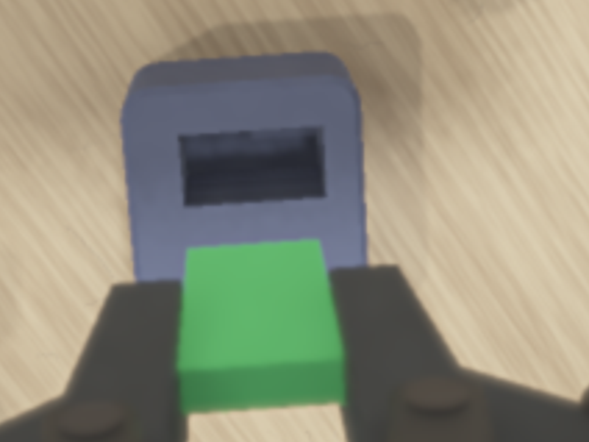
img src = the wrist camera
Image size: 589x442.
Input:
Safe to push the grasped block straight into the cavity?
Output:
Yes. It's lined up and straight, so guide it straight in.
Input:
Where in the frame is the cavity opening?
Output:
(253, 166)
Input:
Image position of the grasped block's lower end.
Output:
(254, 262)
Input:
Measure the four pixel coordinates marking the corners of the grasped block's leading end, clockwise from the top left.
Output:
(187, 248), (318, 239), (320, 276), (190, 285)
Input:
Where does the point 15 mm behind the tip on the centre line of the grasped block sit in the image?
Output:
(258, 320)
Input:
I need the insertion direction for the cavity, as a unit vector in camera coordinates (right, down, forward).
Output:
[-0.03, -0.22, 0.98]
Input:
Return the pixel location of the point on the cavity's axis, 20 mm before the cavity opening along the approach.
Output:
(257, 213)
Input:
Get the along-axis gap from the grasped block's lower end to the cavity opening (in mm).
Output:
41
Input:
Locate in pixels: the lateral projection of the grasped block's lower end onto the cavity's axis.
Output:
(262, 279)
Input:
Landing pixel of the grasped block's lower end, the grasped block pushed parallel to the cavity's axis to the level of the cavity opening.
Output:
(247, 153)
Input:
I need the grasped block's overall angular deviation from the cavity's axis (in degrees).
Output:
0.1
